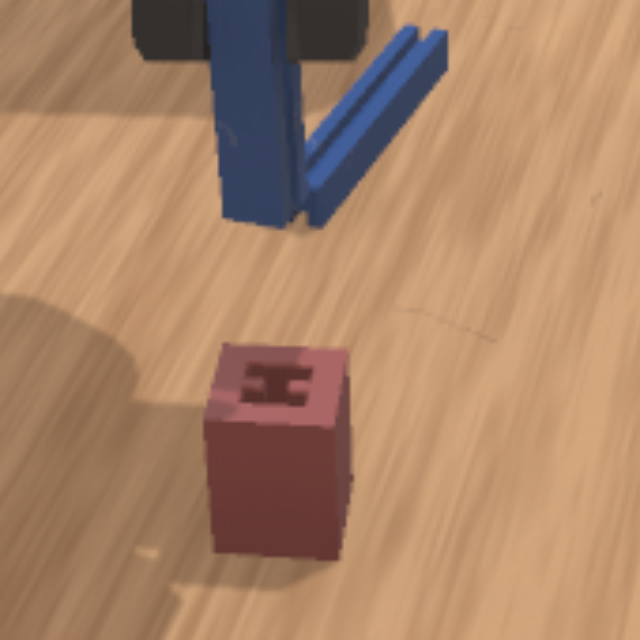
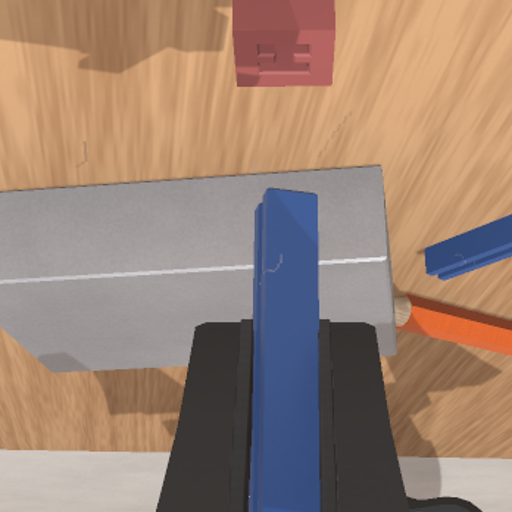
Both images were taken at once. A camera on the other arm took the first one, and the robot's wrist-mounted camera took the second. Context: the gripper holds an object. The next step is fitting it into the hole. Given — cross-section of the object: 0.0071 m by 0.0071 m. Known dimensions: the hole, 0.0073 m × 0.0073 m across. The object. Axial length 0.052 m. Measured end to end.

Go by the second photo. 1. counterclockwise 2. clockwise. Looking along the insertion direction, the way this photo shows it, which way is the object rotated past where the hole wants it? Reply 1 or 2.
2
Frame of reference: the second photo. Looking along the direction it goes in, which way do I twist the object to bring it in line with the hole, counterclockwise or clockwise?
Twist it 15° counterclockwise.
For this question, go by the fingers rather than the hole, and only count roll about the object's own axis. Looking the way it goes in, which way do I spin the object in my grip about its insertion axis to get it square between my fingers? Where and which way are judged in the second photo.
Counterclockwise
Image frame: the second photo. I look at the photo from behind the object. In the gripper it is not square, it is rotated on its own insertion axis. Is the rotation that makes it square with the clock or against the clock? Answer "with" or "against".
against
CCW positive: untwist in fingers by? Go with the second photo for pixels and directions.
+15°
